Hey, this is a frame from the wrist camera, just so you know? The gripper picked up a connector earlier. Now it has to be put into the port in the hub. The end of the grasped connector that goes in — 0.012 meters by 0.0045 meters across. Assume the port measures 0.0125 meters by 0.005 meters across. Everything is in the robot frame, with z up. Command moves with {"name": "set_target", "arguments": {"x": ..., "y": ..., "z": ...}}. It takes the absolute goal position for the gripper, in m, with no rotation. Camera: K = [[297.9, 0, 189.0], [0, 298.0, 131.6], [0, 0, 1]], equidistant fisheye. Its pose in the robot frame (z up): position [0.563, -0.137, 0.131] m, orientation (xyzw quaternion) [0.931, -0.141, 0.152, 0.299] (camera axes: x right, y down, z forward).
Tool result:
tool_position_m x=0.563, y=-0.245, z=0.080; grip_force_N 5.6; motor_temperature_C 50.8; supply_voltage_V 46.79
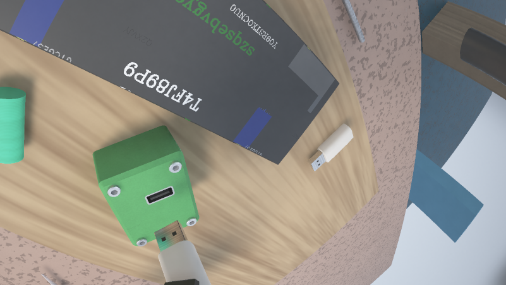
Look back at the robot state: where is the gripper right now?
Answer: x=0.563, y=-0.245, z=0.080

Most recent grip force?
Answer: 5.6 N

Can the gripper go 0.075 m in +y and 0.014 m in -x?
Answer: {"name": "set_target", "arguments": {"x": 0.549, "y": -0.170, "z": 0.080}}
